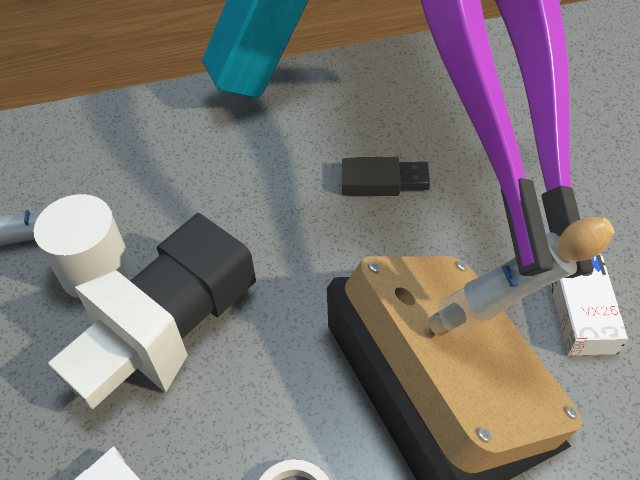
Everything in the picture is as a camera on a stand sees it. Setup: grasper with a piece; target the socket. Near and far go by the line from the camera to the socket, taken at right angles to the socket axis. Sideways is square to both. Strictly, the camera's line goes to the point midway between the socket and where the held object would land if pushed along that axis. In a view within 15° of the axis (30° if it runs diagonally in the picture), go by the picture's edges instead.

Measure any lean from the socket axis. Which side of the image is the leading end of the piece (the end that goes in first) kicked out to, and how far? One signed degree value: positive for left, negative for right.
15.7°

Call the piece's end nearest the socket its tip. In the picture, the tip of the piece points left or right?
left

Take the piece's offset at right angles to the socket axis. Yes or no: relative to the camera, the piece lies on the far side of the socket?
No

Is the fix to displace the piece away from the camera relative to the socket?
Yes

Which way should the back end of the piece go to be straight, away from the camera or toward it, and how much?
Away from the camera, 2.0 degrees.

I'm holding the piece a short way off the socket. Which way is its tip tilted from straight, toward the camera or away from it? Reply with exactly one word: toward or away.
away

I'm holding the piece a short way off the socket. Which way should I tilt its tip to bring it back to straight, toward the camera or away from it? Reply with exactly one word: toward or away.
toward

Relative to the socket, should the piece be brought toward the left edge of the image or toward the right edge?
It should be brought toward the left edge.
